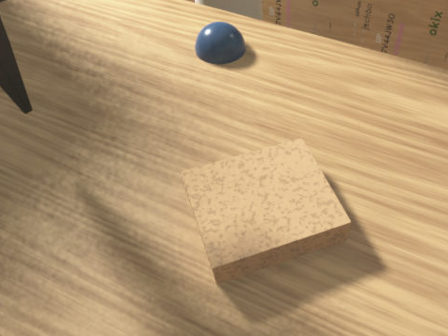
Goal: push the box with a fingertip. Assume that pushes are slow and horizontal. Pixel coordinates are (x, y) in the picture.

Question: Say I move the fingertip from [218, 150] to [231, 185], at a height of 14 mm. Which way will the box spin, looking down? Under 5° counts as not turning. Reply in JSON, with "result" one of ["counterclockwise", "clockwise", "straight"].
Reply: {"result": "counterclockwise"}
